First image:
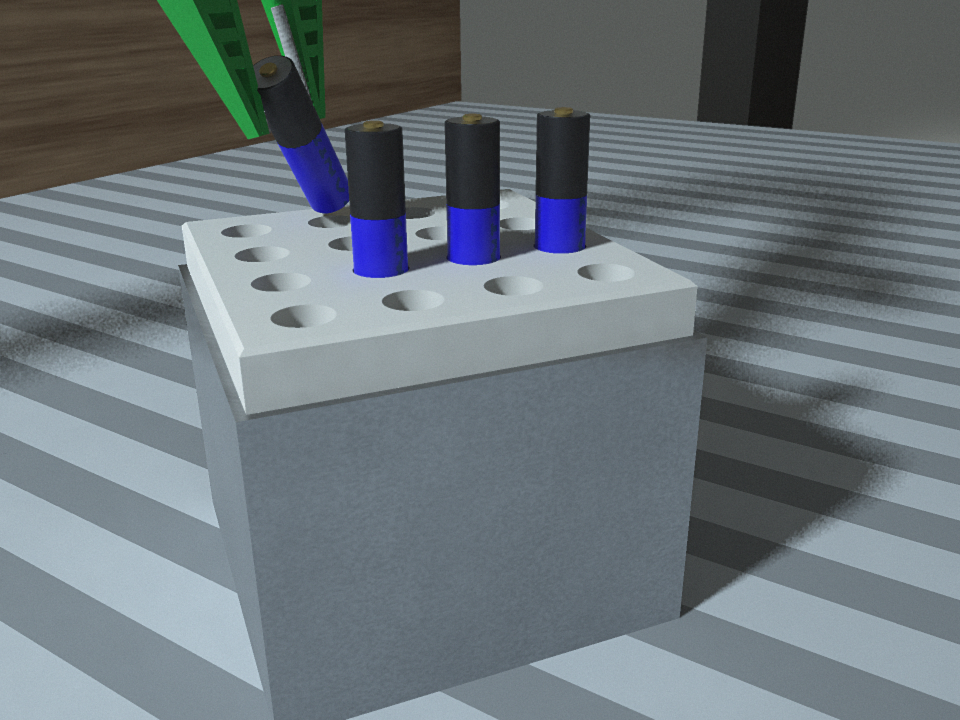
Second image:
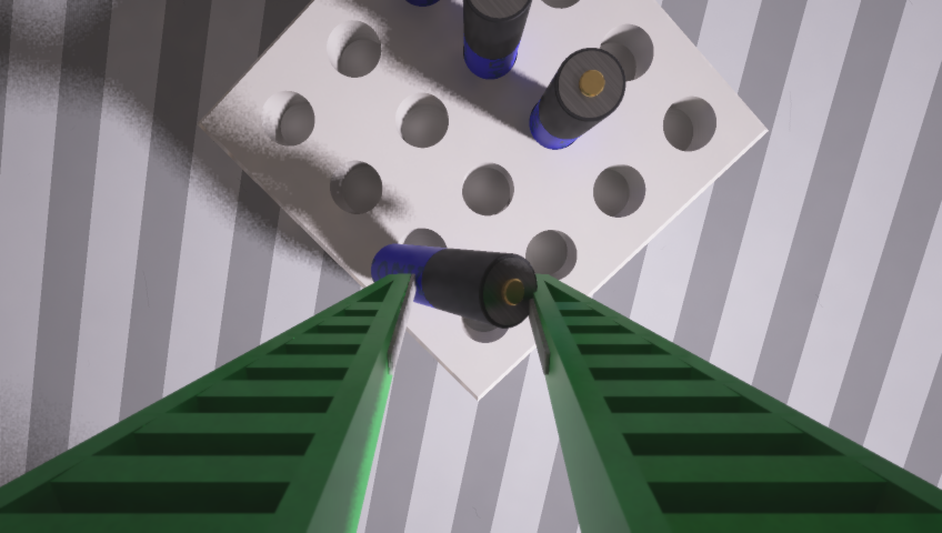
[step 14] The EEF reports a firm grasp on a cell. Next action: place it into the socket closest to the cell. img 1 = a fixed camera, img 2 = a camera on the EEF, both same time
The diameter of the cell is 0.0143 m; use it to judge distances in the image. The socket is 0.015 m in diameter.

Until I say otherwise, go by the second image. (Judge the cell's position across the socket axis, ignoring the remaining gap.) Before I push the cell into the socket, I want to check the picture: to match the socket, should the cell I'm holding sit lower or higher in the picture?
higher
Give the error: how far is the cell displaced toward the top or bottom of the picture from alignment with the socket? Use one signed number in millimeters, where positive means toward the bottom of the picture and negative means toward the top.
+3.8 mm
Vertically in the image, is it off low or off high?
Low
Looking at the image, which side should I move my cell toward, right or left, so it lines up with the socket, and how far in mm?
Right, 7.0 mm
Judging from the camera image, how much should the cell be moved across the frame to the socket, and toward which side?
7.0 mm toward the right
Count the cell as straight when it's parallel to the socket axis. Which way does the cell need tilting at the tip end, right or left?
Right
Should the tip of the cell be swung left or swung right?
It should be swung right.
